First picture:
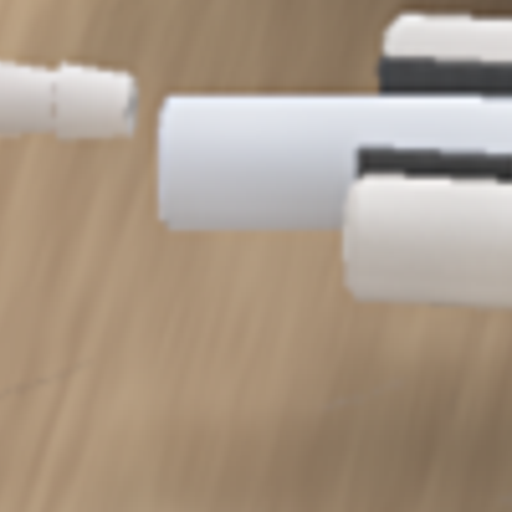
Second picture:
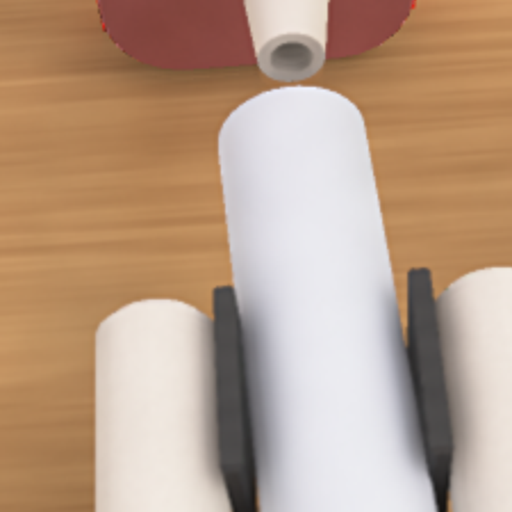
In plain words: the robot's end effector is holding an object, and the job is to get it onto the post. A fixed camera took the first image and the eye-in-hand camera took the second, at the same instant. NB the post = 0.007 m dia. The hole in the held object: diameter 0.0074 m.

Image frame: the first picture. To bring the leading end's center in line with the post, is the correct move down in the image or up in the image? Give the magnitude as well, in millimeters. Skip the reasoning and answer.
up, 5.1 mm
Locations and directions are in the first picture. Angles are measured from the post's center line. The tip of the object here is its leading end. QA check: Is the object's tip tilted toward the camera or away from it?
The tip is tilted 2° toward the camera.
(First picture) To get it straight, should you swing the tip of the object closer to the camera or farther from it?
farther
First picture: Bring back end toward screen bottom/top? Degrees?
Toward screen bottom, 3°
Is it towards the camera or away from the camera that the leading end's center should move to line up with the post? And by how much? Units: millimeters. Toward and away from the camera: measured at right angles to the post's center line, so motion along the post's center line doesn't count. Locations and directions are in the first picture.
towards, 3.1 mm
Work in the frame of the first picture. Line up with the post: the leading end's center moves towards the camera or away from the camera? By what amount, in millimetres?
towards, 3.1 mm
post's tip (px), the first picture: (131, 106)
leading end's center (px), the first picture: (166, 163)
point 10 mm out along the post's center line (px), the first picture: (239, 111)
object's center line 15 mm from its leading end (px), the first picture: (329, 164)
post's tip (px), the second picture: (291, 58)
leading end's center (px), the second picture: (291, 136)
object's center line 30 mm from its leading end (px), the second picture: (339, 453)
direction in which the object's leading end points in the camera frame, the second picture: [-0.11, -0.87, 0.48]
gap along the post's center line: 3.0 mm
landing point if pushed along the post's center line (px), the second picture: (288, 108)
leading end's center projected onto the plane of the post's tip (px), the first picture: (134, 161)
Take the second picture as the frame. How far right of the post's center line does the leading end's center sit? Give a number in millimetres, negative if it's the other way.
-0.5
